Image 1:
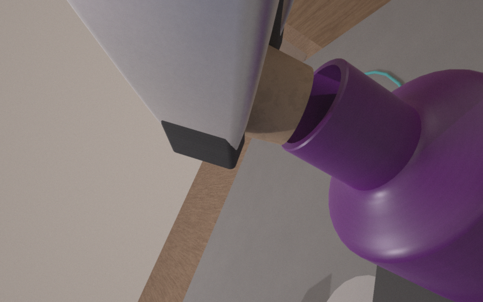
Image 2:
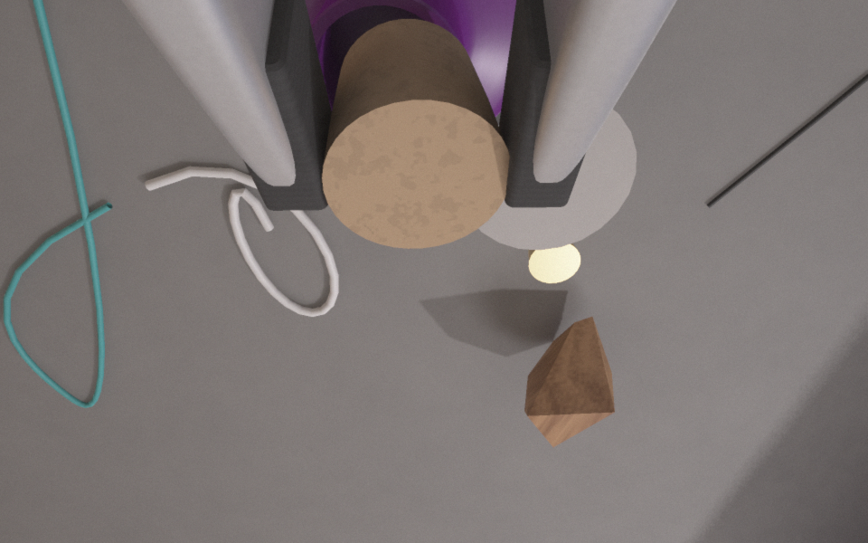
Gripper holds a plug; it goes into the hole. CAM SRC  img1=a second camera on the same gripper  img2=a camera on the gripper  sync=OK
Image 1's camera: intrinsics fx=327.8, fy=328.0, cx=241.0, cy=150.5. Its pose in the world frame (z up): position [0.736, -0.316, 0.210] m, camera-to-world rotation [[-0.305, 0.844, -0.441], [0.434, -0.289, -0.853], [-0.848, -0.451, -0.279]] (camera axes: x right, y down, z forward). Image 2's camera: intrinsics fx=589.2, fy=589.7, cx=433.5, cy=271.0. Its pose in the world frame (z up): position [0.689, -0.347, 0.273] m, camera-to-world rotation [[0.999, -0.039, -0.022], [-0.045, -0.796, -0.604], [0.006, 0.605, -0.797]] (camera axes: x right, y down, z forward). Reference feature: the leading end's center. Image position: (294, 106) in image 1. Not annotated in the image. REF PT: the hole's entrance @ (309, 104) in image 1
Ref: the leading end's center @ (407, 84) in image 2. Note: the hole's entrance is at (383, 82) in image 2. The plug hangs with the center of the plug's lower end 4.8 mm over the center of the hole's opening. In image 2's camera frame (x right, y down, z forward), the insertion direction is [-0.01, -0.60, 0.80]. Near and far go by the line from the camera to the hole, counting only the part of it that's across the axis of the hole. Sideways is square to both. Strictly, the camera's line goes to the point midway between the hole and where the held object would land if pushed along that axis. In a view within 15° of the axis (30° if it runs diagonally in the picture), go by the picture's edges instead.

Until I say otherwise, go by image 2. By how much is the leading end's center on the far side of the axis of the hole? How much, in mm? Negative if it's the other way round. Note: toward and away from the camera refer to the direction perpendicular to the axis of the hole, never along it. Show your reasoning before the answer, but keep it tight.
Image 2: leading end at (407, 84), hole at (383, 82)
Image 1: leading end at (294, 106), hole at (309, 104)
Let g be the gap along the axis, d the offset away from image 2's camera, and s the offset to the right in image 2
s ≈ 3.9 mm
In image 2 it looks -0.4 mm out along the axis: 0.34 g + 0.94 d - 0.05 s = -0.4
In image 1 it looks 3.1 mm out along the axis: 0.93 g + 0.33 d - 0.18 s = 3.1
Solving: g = 4.8 mm, d = -1.9 mm
Answer: -1.9
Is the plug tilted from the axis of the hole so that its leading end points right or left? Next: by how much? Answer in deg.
left, 6°
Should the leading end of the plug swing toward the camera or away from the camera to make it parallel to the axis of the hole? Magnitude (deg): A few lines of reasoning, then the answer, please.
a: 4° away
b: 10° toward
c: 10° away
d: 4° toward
Leading end at (407, 84)
20 mm back along its center line: (415, 162)
If it were straight, that would be at (403, 137)
The difference has a component of 24.1 px away from the camera
At about 6.78 px/mm, that's 24.1 / 6.78 = 3.6 mm
Its rear end leans asin(3.6 / 20) = 10° that way, so its leading end points toward the camera
Answer: c
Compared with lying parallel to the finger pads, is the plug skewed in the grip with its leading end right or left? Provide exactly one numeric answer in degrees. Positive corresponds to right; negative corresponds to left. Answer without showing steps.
-5
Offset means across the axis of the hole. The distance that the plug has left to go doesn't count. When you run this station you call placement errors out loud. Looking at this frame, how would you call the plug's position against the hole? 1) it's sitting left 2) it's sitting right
2
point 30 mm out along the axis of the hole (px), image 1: (214, 44)
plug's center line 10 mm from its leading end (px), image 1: (258, 92)
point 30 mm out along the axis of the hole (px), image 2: (368, 164)
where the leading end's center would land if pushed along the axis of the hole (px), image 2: (408, 74)
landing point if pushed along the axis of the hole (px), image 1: (308, 114)
